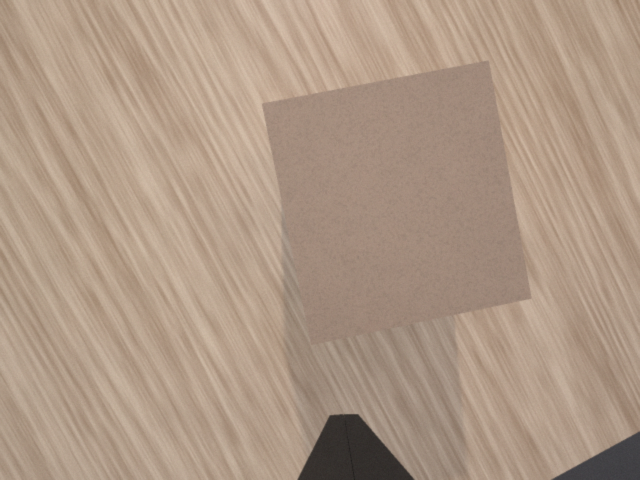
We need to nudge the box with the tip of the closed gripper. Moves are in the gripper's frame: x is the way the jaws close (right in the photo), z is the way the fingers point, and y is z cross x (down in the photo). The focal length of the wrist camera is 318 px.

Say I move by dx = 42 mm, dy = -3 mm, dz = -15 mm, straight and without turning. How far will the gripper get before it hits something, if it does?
All the way

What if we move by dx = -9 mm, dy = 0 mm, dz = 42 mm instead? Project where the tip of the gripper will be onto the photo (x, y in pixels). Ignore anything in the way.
(314, 351)

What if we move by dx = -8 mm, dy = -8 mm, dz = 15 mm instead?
(318, 372)

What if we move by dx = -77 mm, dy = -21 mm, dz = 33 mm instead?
(150, 323)
